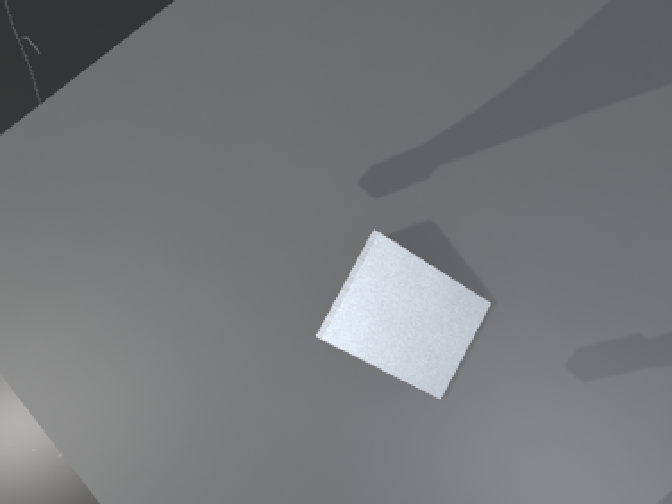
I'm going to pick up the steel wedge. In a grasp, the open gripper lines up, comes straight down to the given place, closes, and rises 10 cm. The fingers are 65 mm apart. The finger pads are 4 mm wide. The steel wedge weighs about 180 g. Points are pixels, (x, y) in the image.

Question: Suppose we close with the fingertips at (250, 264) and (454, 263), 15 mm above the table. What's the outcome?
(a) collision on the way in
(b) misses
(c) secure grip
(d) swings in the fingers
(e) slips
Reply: e
